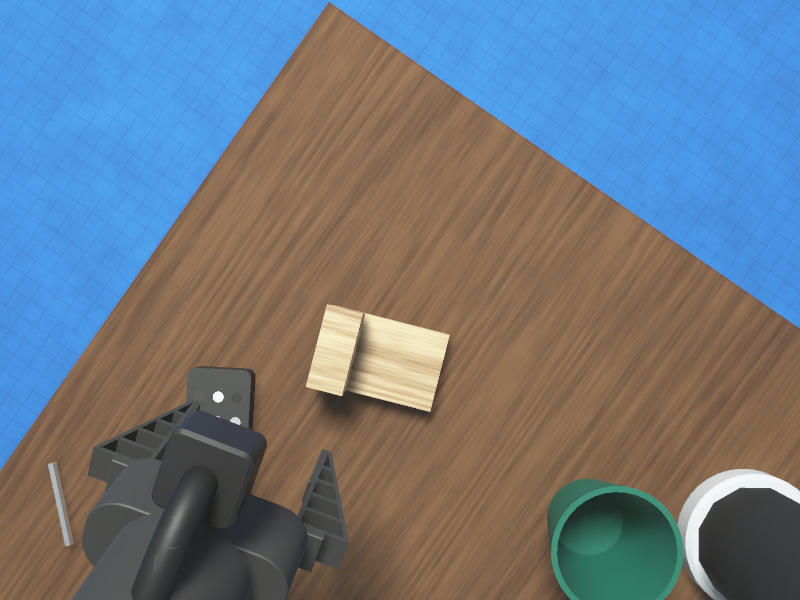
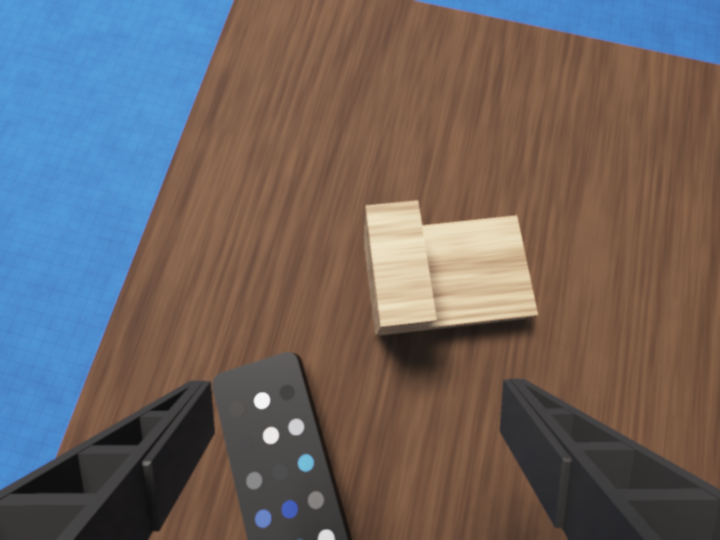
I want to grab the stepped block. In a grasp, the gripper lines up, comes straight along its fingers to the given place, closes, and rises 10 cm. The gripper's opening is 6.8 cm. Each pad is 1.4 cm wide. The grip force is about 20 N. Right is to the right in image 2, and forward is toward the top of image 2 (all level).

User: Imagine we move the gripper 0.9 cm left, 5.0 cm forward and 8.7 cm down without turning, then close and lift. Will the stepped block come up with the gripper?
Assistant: No.
